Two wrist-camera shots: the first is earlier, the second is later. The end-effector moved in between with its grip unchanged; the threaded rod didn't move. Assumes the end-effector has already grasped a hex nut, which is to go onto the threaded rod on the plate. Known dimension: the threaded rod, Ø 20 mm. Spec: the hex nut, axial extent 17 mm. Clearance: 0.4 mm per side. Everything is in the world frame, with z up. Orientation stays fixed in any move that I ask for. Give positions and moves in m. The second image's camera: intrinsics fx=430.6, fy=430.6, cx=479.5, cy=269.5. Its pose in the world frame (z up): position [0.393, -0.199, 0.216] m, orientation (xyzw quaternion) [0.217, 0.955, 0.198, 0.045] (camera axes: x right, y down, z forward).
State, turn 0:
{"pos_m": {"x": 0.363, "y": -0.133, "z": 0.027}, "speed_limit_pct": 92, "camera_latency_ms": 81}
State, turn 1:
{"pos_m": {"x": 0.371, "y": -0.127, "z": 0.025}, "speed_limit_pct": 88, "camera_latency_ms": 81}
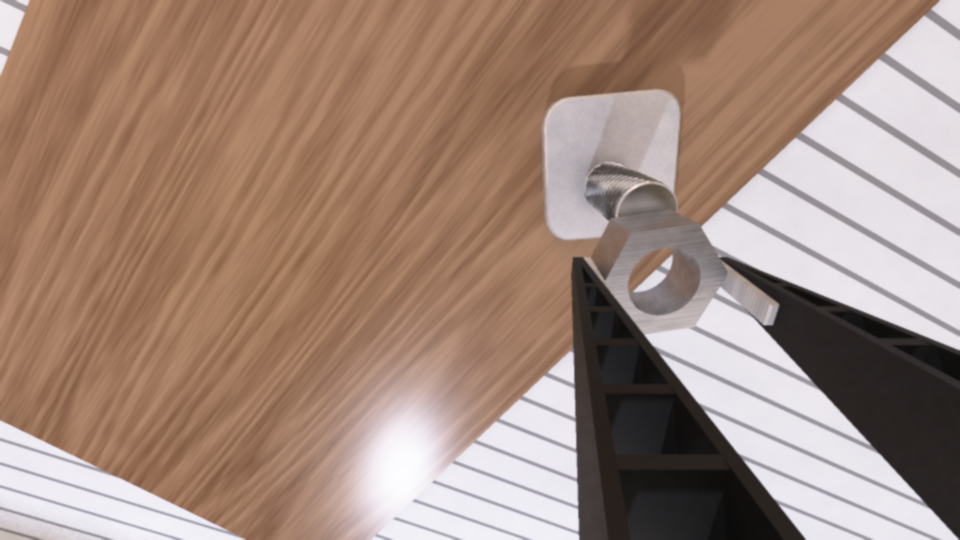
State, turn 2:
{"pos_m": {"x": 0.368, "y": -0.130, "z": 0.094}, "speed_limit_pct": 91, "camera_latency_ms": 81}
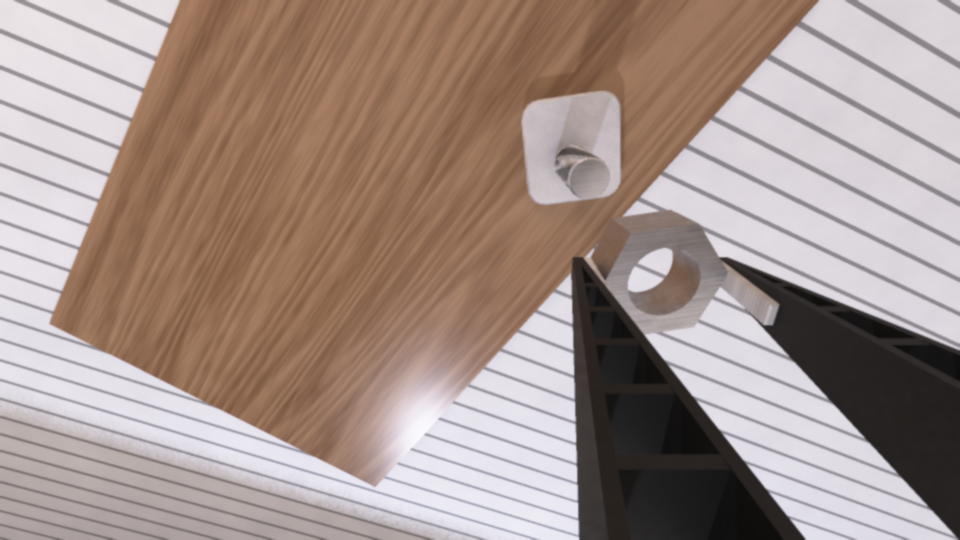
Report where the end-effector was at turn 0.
{"x": 0.363, "y": -0.133, "z": 0.027}

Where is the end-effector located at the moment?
{"x": 0.368, "y": -0.130, "z": 0.094}

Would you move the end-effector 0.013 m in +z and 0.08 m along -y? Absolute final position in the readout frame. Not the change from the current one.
{"x": 0.368, "y": -0.210, "z": 0.107}

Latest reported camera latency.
81 ms

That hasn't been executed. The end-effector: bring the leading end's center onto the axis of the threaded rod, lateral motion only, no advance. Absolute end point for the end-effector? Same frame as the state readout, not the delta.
{"x": 0.364, "y": -0.141, "z": 0.094}
